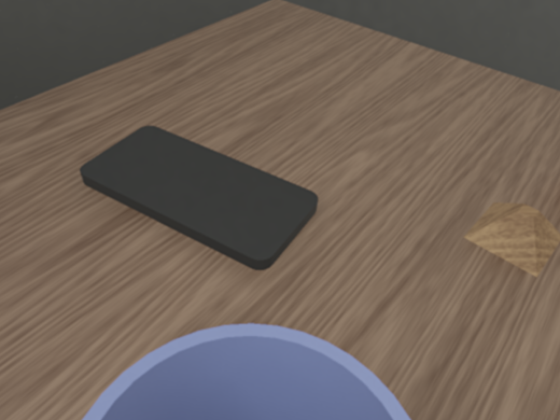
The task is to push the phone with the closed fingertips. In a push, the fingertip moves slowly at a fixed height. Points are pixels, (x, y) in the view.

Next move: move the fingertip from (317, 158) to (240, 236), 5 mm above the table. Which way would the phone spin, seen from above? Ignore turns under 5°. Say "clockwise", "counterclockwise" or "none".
clockwise
